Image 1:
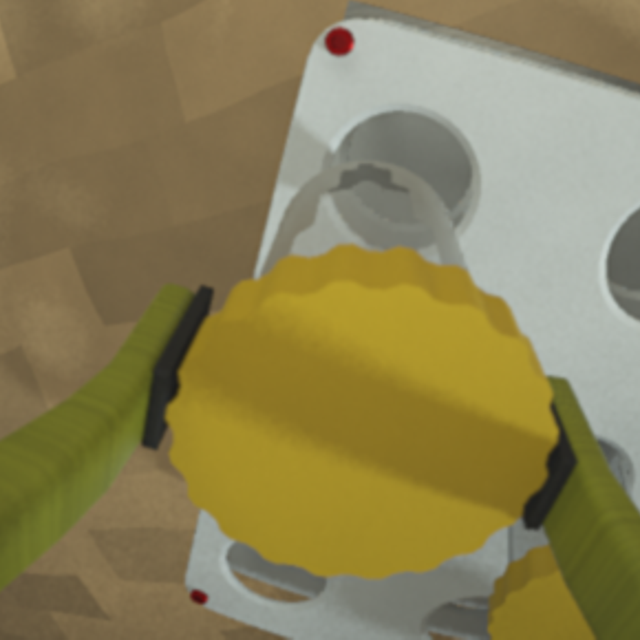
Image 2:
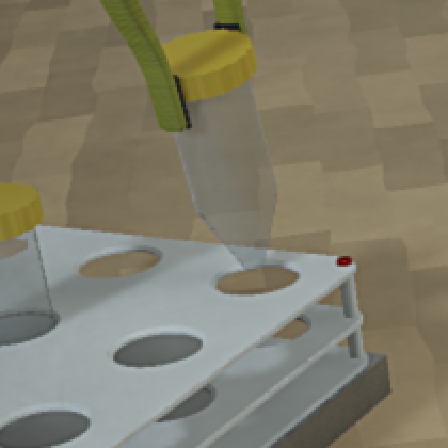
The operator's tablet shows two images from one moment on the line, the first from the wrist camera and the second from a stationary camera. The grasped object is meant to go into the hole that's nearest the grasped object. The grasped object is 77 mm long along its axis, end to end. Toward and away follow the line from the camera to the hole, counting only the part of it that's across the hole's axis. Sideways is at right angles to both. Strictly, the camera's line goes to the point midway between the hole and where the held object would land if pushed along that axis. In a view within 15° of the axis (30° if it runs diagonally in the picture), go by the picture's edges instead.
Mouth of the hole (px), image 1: (399,184)
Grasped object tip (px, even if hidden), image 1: (367,198)
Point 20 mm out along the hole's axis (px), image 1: (385,213)
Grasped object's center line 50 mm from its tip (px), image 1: (364,319)
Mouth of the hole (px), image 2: (257,277)
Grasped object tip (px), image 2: (254,265)
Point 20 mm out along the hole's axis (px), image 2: (248,220)
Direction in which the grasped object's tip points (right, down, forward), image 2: [0.16, 0.77, 0.62]
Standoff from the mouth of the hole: 1.8 mm
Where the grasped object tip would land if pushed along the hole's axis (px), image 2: (255,270)
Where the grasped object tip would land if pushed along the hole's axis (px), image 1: (368,196)
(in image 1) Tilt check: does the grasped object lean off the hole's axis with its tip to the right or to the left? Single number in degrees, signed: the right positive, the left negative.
-9
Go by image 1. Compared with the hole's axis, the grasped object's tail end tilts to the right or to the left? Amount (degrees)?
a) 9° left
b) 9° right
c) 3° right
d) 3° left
b
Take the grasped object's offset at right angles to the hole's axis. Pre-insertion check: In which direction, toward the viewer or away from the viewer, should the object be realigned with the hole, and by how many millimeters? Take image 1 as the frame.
Toward the viewer, 5.1 mm
